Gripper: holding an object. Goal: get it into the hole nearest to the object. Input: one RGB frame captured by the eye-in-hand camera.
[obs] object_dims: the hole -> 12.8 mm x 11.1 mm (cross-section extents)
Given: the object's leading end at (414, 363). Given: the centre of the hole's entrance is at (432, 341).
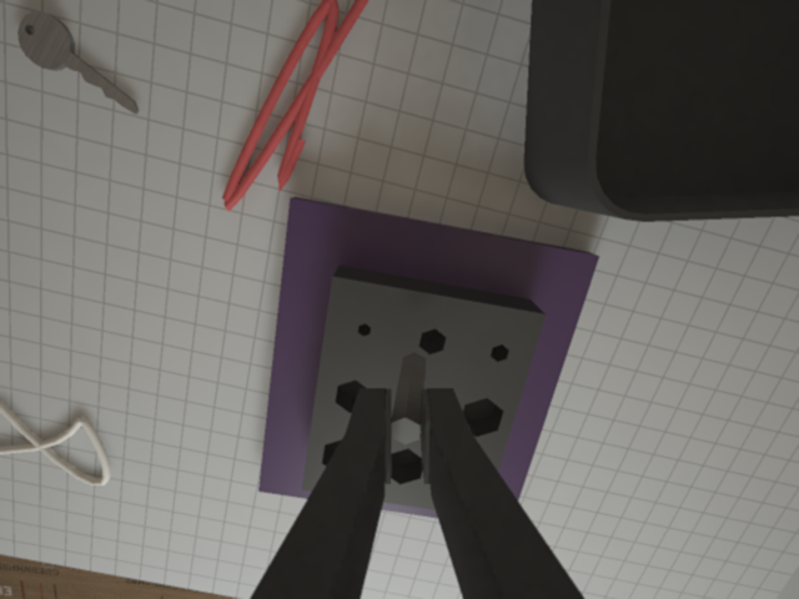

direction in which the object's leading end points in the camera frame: [0.11, -0.40, 0.91]
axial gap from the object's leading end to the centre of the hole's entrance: 14.6 mm
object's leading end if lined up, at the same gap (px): (435, 355)
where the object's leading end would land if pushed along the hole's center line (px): (413, 349)

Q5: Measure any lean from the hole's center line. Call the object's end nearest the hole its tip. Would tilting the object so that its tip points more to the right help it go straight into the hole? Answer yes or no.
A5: no

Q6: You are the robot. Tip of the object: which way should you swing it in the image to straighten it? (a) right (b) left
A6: b

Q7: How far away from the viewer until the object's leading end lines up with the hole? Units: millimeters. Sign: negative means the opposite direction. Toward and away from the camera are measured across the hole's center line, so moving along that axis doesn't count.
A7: -2.4

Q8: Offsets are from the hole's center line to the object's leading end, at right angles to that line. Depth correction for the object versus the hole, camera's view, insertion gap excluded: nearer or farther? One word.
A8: nearer

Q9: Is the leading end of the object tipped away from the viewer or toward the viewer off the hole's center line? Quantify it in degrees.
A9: toward, 5 degrees

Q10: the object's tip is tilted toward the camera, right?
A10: yes
